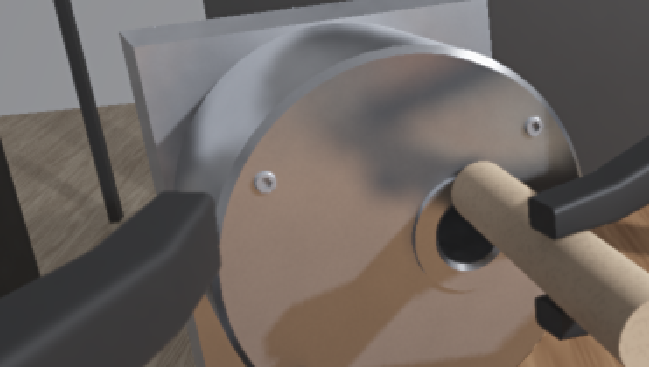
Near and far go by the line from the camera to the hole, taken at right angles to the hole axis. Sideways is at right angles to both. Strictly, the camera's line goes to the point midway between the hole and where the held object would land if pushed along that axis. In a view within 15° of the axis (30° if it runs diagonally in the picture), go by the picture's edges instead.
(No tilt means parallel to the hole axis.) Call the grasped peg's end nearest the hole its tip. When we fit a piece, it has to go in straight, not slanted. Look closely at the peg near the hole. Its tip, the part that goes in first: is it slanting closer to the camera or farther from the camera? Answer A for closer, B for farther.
B
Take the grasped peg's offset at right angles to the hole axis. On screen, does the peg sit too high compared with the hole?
Yes
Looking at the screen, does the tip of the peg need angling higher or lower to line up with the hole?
Lower
